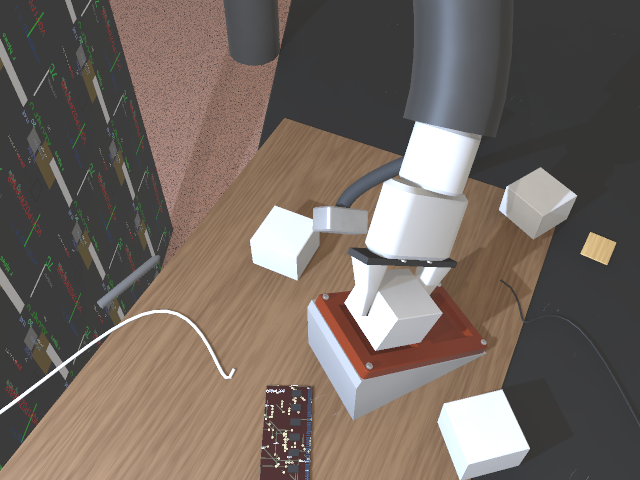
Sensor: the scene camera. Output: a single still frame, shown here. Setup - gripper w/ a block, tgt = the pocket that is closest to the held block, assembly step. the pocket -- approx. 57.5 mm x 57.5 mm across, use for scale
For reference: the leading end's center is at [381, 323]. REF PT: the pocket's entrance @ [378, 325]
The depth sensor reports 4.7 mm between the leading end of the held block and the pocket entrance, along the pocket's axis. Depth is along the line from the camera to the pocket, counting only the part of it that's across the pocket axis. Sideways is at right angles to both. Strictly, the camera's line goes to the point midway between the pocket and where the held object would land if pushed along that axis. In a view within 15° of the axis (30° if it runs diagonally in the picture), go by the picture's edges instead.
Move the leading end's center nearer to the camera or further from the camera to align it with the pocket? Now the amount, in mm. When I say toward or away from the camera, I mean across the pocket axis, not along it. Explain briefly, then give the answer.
Leading end at [381, 323], pocket at [378, 325]
Gap along the axis ≈ 4.7 mm
Pushed straight in, it lands at [379, 326]
Its miss has a component of 0.3 px nearer to the camera
Scale that way ≈ 0.69 px/mm
Offset = 0.3 / 0.69 = 0.4 mm
Answer: further, 0.4 mm

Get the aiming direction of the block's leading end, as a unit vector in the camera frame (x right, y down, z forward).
[-0.40, 0.73, 0.56]

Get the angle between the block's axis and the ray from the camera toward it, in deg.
53°

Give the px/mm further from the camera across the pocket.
0.7

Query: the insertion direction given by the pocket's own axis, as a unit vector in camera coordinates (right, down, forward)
[-0.40, 0.73, 0.56]

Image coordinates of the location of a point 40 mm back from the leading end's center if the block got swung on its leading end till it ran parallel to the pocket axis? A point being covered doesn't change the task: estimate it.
[403, 292]

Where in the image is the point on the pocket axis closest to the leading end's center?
[380, 322]
